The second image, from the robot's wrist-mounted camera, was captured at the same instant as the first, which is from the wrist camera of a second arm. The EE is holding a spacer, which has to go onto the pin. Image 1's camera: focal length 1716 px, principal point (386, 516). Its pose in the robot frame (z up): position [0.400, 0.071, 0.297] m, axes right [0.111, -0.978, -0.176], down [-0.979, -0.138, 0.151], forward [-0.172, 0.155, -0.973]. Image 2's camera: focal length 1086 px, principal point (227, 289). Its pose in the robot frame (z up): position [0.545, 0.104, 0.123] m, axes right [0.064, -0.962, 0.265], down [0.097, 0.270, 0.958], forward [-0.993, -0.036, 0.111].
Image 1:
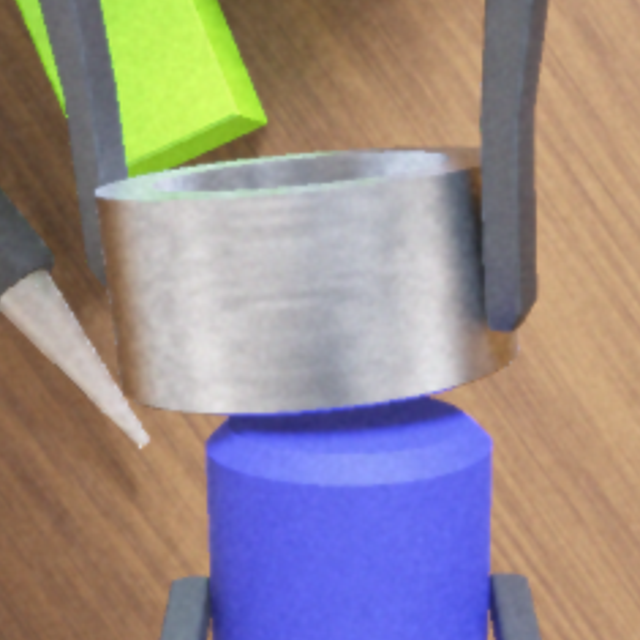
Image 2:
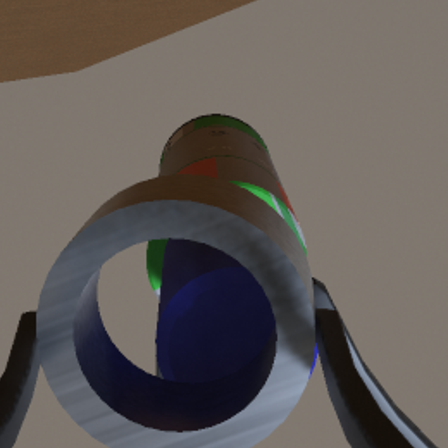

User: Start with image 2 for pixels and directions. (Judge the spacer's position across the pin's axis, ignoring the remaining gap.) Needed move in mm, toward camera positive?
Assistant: -9 mm

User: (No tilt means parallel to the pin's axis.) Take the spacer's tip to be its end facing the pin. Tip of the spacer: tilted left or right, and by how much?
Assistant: Right by 5°

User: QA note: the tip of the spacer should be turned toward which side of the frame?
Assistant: Left

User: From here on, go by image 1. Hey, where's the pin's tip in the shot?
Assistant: (348, 419)

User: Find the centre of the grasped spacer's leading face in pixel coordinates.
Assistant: (320, 367)

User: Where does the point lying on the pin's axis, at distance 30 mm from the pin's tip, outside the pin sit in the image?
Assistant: (346, 65)

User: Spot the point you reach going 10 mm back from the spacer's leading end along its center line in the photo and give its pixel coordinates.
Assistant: (309, 260)

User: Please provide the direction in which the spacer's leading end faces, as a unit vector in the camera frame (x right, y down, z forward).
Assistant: [0.09, 0.95, 0.29]

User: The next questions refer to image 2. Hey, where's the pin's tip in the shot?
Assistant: (237, 350)

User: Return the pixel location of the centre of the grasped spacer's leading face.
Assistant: (187, 297)

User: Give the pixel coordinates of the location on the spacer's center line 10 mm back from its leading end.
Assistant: (180, 318)

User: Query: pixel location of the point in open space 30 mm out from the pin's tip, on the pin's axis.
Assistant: (247, 429)

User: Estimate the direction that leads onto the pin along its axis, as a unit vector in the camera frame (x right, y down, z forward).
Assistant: [-0.03, -0.28, 0.96]

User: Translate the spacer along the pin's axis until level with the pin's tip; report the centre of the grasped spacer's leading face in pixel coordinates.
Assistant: (188, 294)

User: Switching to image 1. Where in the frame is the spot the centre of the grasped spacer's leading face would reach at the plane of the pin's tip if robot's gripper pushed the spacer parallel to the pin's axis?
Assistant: (320, 387)

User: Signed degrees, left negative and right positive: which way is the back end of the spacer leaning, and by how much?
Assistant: -5°
